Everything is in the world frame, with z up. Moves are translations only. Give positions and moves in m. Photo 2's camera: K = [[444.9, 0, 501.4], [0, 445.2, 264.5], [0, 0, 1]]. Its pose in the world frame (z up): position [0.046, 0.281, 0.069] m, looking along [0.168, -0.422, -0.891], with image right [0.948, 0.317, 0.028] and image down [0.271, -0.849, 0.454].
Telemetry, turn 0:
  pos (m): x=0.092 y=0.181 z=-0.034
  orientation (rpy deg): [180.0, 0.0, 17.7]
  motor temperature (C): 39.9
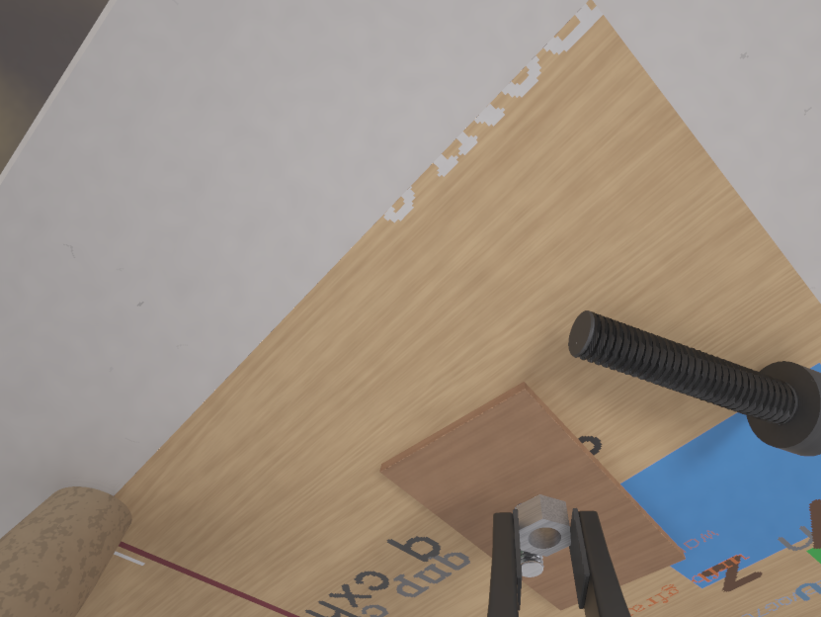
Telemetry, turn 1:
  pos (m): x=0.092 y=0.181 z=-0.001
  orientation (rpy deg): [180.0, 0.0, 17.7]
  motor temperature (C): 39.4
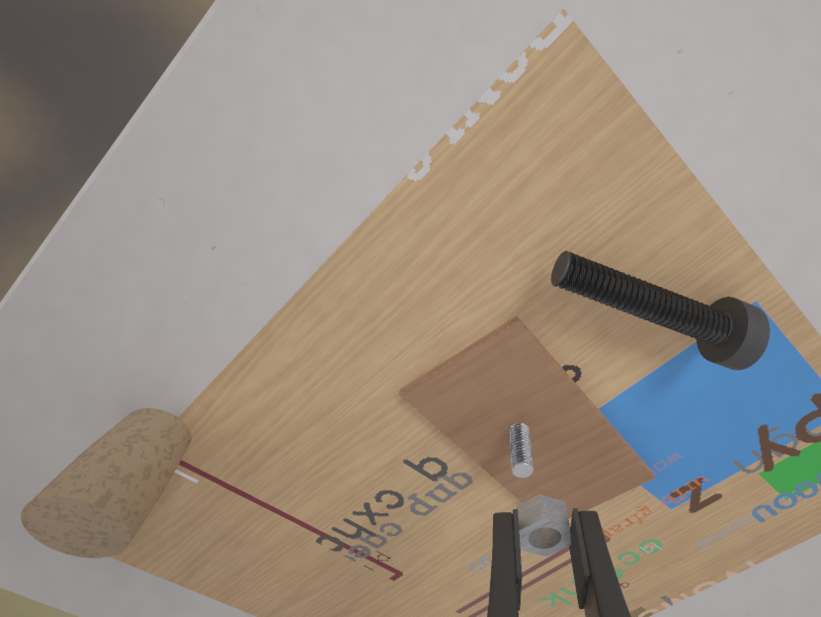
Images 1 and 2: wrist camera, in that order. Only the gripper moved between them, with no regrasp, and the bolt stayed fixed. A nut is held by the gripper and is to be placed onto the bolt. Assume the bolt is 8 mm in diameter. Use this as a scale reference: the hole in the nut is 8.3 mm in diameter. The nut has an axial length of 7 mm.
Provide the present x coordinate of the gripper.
0.092 m
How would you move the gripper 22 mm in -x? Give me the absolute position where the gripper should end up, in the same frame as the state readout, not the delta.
x=0.070 y=0.181 z=-0.001
